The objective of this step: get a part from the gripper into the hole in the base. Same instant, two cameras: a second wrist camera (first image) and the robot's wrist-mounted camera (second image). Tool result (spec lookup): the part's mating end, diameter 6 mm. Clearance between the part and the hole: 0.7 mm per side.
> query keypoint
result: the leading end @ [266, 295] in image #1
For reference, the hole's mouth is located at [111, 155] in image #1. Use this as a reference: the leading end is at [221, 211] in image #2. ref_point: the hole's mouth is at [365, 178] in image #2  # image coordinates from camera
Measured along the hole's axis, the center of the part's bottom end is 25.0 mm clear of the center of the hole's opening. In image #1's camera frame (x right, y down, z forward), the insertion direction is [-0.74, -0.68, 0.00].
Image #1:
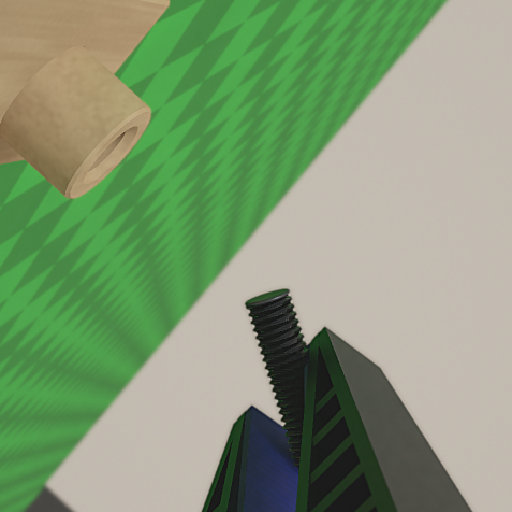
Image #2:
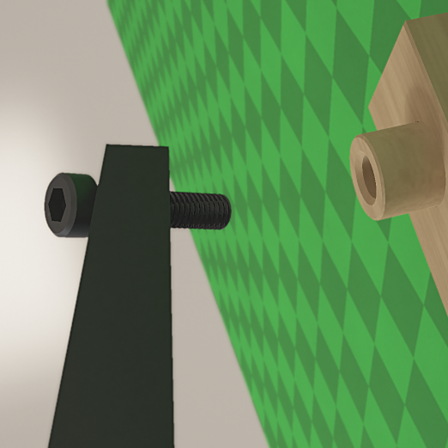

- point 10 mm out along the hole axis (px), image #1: [172, 212]
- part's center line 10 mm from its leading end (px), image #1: [291, 374]
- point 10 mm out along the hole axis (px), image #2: [308, 191]
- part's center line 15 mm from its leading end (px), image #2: [142, 208]
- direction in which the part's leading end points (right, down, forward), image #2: [0.77, 0.02, 0.64]
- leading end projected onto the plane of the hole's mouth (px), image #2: [365, 178]
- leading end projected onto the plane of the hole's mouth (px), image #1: [112, 153]
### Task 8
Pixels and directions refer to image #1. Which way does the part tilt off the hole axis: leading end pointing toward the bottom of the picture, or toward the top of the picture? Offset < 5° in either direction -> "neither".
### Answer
up
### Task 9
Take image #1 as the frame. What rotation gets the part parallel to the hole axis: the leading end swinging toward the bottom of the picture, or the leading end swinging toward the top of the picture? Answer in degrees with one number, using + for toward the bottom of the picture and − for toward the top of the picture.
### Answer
30
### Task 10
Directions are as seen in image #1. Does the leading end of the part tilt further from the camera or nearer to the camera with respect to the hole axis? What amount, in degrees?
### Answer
11° nearer
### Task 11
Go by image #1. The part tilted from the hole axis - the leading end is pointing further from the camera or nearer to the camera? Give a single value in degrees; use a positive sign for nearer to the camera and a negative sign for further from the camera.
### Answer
11
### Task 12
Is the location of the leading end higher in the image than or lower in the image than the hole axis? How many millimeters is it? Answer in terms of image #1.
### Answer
0.3 mm higher
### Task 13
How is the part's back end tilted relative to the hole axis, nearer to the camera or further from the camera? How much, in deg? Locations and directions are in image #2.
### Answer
29° nearer
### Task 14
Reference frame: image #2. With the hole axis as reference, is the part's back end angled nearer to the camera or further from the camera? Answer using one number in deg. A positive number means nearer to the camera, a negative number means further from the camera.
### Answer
29
